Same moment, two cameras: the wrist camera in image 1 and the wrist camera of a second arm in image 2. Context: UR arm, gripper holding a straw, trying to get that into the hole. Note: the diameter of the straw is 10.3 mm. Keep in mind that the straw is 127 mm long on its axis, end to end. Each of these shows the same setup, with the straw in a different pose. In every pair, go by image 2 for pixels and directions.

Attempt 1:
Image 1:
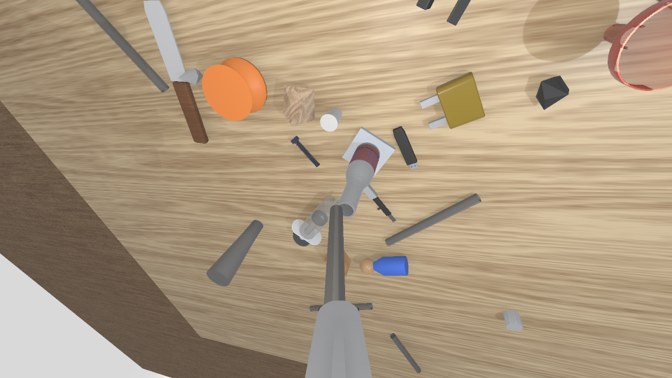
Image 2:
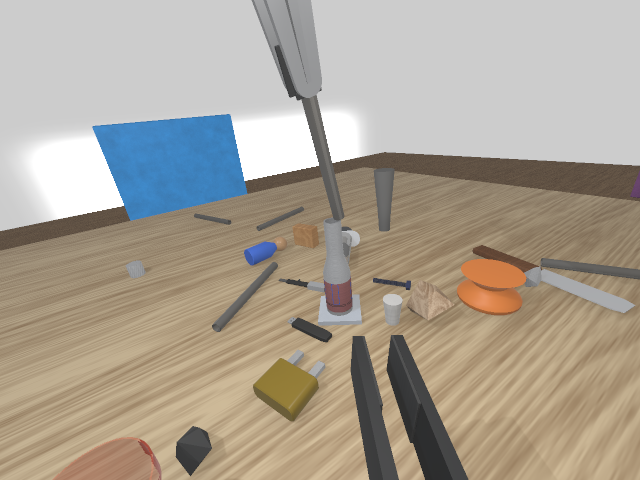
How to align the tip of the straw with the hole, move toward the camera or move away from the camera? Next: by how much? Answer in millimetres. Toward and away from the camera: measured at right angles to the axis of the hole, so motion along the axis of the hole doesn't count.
Toward, 3.3 mm
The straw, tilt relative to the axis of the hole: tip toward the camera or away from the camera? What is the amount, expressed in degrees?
Away, 19°
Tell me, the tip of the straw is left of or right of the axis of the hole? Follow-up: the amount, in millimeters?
Right, 6.4 mm
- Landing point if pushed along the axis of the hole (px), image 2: (339, 218)

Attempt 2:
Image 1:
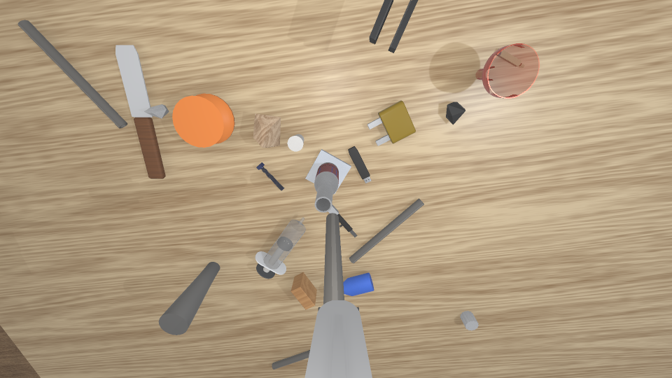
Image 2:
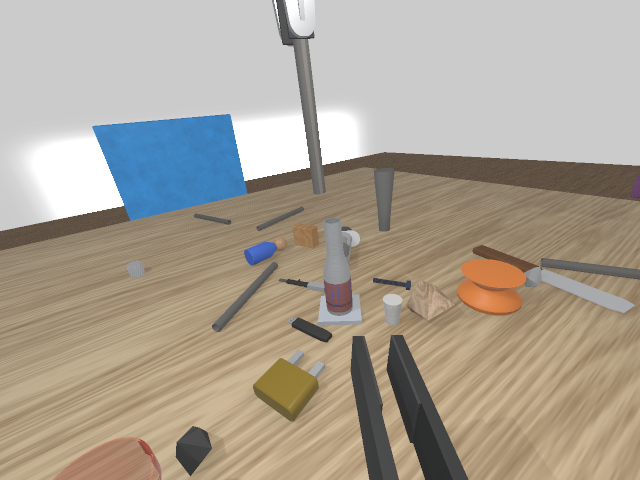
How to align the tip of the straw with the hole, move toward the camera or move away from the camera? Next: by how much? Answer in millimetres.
Away, 4.1 mm
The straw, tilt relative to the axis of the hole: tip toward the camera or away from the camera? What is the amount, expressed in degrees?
Away, 3°
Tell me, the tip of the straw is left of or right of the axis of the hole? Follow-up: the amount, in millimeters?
Left, 8.3 mm
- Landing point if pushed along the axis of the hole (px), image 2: (322, 223)

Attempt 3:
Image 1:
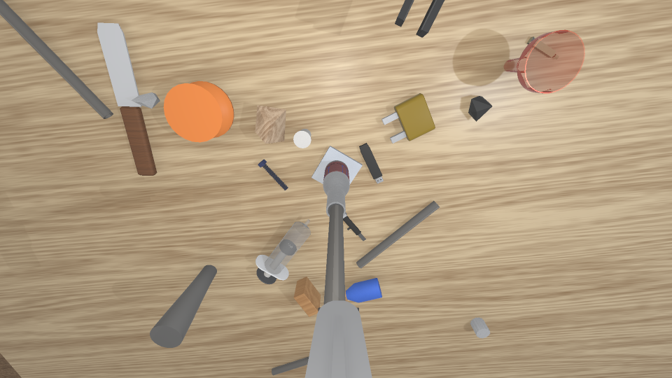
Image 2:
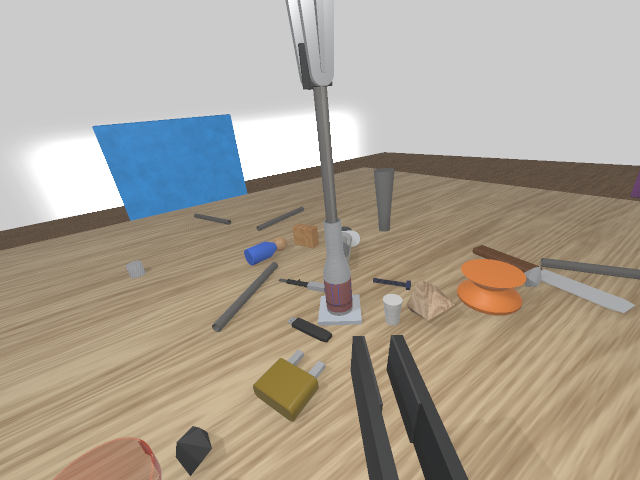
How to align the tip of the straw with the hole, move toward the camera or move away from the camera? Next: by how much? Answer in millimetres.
Away, 0.5 mm
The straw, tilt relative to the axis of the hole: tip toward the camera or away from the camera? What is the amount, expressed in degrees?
0°
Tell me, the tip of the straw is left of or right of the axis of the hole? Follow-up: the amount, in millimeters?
Left, 0.2 mm
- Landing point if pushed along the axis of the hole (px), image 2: (331, 220)

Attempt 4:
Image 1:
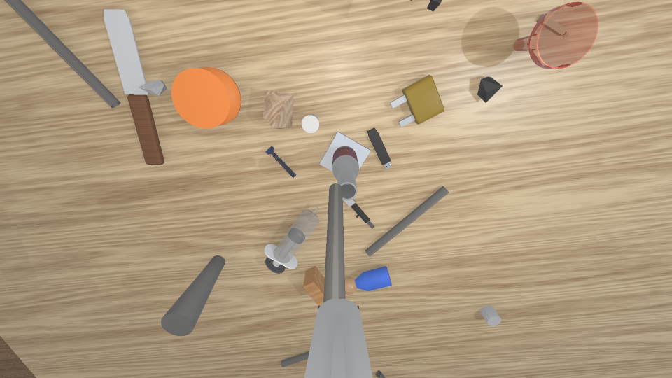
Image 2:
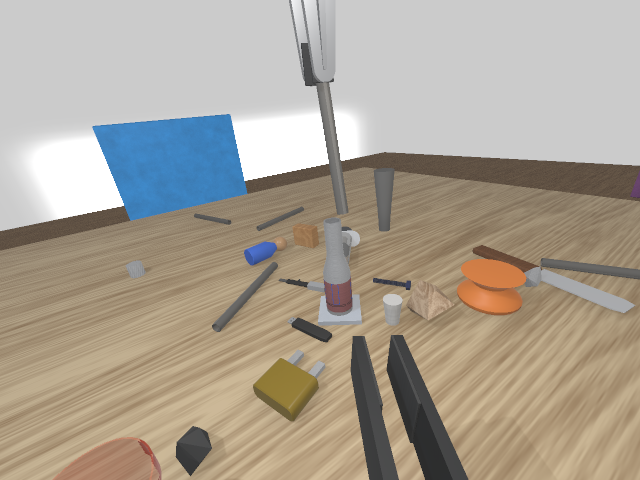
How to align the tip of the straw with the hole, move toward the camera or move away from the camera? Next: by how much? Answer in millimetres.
Toward, 0.3 mm
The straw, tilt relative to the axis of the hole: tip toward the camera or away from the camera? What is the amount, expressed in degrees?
Toward, 9°
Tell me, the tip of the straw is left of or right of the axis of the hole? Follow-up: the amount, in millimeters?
Right, 10.1 mm
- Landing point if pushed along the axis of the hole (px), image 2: (343, 219)
